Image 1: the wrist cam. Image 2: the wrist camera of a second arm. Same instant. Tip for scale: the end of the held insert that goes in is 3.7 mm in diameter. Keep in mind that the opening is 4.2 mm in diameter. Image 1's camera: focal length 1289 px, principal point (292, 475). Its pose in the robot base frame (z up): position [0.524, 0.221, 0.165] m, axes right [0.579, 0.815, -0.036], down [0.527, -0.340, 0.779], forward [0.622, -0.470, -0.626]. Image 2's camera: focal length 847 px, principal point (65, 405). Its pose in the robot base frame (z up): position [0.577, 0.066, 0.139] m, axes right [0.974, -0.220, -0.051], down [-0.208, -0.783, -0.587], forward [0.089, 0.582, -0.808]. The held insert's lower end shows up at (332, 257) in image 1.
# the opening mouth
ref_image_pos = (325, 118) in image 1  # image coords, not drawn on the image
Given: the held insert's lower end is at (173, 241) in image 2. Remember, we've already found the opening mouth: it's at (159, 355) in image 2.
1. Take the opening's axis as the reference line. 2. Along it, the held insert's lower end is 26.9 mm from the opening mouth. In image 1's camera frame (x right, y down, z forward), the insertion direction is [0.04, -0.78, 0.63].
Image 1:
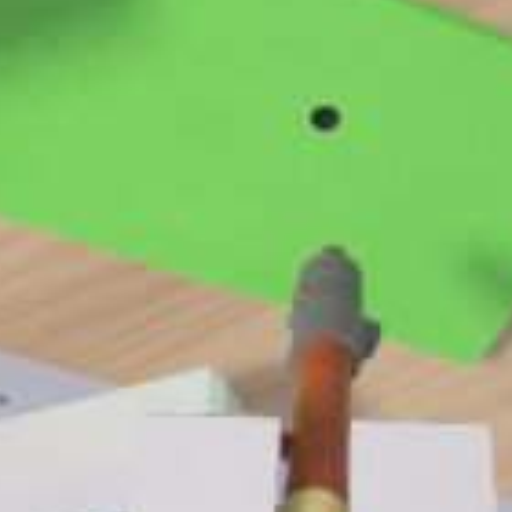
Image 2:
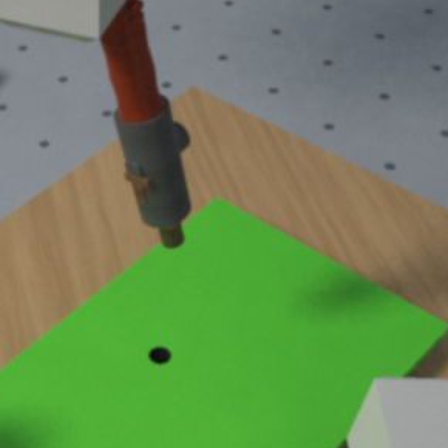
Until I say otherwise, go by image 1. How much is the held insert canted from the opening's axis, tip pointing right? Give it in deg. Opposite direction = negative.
1

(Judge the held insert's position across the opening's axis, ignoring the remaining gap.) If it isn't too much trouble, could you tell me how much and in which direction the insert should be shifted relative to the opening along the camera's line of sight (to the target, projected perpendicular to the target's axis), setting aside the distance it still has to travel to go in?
1 mm toward the camera

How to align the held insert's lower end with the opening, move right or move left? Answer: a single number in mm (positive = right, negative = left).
-1

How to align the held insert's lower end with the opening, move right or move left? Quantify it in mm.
Left, 1 mm

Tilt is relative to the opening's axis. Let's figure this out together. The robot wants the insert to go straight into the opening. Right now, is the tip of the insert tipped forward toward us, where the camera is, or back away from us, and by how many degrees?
Back away from us, 14 degrees.

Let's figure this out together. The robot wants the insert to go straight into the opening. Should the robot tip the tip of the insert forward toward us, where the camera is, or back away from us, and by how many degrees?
Forward toward us, 14 degrees.

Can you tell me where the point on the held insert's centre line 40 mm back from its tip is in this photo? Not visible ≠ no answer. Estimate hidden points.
(318, 452)

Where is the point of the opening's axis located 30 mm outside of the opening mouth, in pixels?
(320, 270)

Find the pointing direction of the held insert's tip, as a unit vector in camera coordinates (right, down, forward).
[0.06, -0.61, 0.79]

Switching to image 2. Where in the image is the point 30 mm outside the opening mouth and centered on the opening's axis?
(167, 231)

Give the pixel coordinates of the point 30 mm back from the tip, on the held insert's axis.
(130, 66)

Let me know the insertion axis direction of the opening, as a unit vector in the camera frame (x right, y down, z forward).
[0.05, 0.59, 0.81]

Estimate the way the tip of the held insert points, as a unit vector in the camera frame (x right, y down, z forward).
[0.28, 0.62, 0.73]

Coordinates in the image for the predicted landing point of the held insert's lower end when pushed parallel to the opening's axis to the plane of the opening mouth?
(165, 350)

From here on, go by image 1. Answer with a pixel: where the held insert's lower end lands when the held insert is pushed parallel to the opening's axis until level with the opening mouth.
(335, 122)

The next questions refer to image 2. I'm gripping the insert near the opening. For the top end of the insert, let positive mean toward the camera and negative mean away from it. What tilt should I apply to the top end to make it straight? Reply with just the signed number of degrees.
3

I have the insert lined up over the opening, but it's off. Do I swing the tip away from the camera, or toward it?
Away from the camera.

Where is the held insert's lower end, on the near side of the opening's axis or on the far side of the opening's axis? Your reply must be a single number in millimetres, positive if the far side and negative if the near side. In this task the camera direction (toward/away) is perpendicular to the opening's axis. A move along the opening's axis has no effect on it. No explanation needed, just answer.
1

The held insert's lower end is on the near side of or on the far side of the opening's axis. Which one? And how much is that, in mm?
Far side, 1 mm
